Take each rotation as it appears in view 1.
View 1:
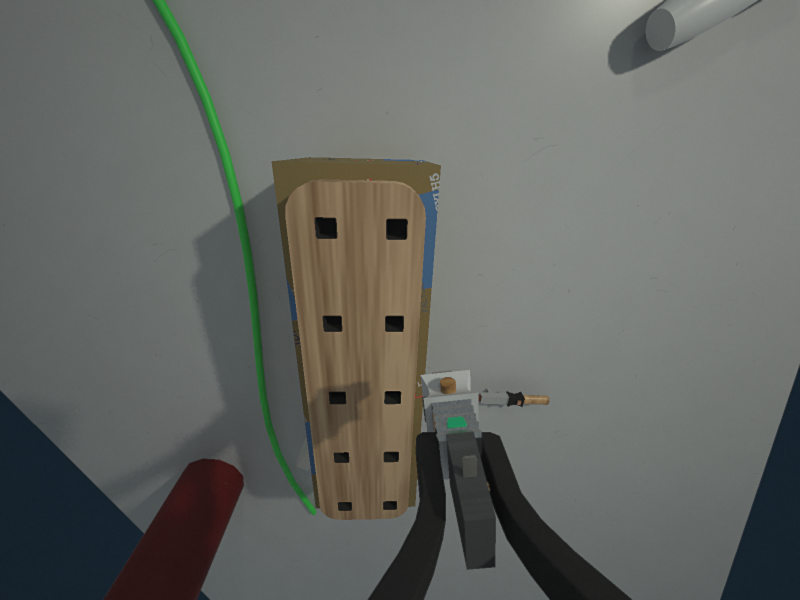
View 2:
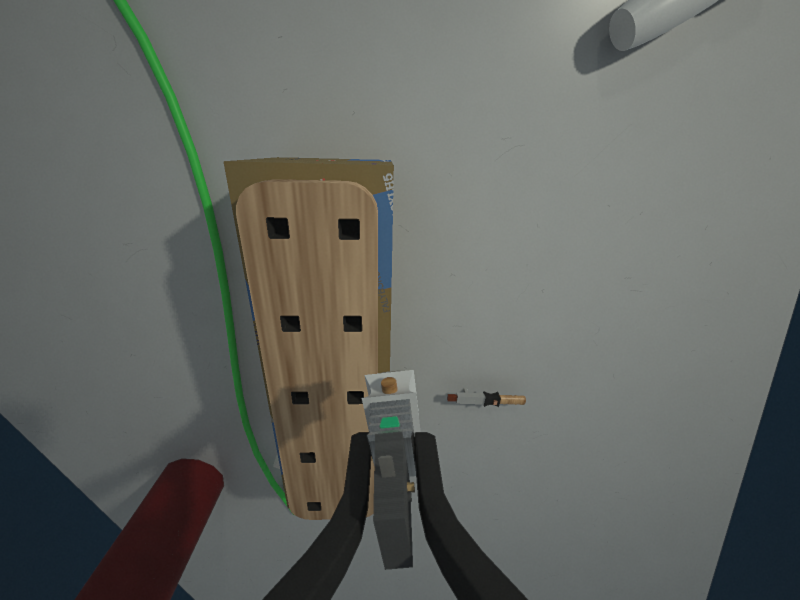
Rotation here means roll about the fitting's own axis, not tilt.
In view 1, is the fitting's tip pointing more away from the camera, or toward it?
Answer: Away

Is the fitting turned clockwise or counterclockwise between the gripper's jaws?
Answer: Counterclockwise
